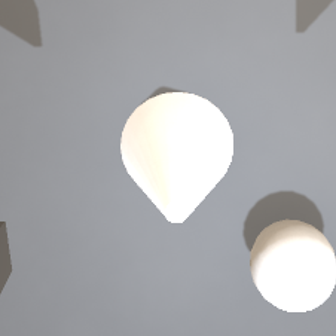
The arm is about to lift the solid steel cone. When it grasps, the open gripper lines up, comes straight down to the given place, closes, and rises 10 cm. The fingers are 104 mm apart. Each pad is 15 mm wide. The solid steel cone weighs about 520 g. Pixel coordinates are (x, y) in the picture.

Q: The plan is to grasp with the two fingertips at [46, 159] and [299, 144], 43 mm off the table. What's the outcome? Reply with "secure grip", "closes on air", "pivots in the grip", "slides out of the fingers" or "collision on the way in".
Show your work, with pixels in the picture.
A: Way in: clear.
The fingers overlap it by 17 mm from their tips.
They meet a corner or a slope.
That's too steep for friction to hold.
Answer: slides out of the fingers
